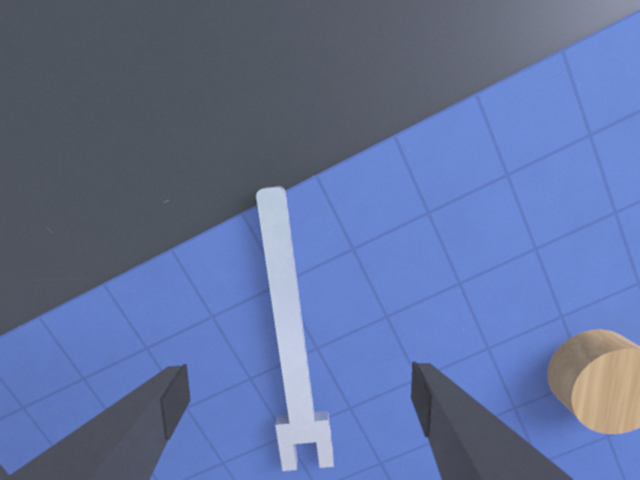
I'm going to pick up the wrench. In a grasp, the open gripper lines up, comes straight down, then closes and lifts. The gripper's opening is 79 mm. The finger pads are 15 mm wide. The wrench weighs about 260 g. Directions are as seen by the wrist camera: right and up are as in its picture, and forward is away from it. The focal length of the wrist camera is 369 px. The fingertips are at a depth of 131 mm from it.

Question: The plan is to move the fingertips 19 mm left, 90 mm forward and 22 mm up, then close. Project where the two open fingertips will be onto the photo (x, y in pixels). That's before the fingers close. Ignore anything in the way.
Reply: (211, 287) and (342, 286)

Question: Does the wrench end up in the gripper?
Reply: No.
